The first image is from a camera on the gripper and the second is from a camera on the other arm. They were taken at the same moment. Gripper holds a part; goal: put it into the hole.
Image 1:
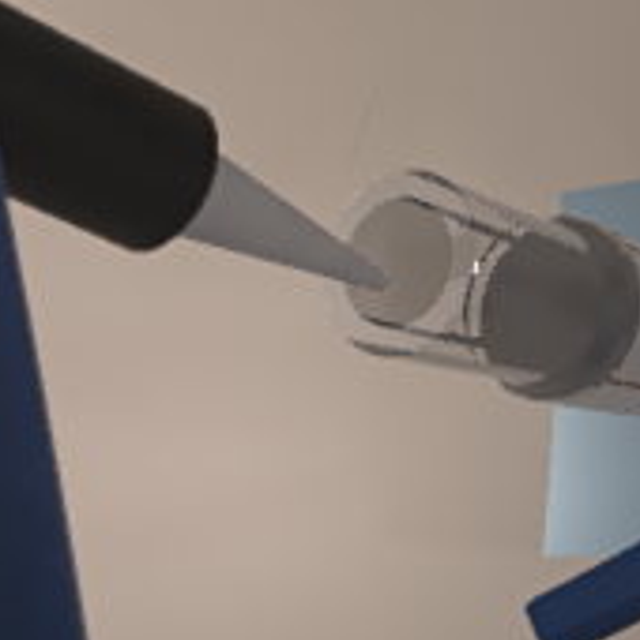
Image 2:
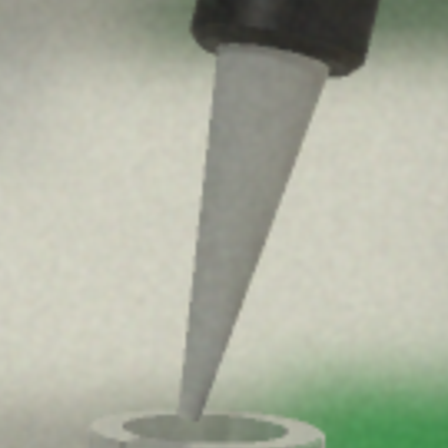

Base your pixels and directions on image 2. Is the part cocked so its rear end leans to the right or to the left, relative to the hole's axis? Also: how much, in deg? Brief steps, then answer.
Tip at (188, 419)
30 mm back along its center line: (263, 101)
If it were straight, that would be at (196, 93)
The difference has a component of 67.2 px to the right
At about 11.12 px/mm, that's 67.2 / 11.12 = 6.0 mm
Its rear end leans asin(6.0 / 30) = 12° that way, so its tip points to the left
=> right, 12°
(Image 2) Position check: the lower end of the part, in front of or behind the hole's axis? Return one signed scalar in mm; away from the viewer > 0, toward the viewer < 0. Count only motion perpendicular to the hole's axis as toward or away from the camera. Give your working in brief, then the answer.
Image 2: tip at (188, 419), hole at (204, 427)
Image 1: tip at (383, 283), hole at (396, 261)
Let g be the gap along the axis, d the offset away from image 2's camera, and s the offset to the right in image 2
s ≈ -1.5 mm
In image 2 it looks 0.8 mm out along the axis: 0.98 g + 0.18 d = 0.8
In image 1 it looks 2.7 mm across the axis (down is positive): 0.7 d - 0.72 s = 2.7
Solving: g = 0.4 mm, d = 2.3 mm
=> +2.3
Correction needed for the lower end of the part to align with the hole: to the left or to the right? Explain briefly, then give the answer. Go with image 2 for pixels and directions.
Tip at (188, 419), hole at (204, 427)
Gap along the axis ≈ 0.4 mm
Pushed straight in, it lands at (188, 422)
Its miss has a component of 16.6 px to the left
Scale that way ≈ 10.84 px/mm
Offset = 16.6 / 10.84 = 1.5 mm
=> right
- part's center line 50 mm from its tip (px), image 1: (43, 119)
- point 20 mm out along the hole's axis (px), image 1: (295, 231)
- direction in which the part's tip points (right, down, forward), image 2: [-0.21, 0.97, 0.12]
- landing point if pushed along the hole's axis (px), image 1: (384, 283)
